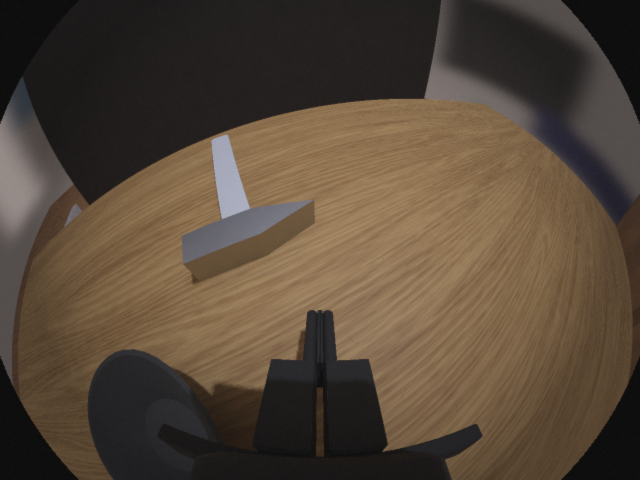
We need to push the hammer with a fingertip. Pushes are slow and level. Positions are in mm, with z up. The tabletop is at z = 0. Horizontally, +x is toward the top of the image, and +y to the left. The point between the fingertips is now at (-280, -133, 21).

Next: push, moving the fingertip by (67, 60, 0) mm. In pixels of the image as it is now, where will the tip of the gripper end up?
(235, 224)

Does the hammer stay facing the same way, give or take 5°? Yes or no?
Yes
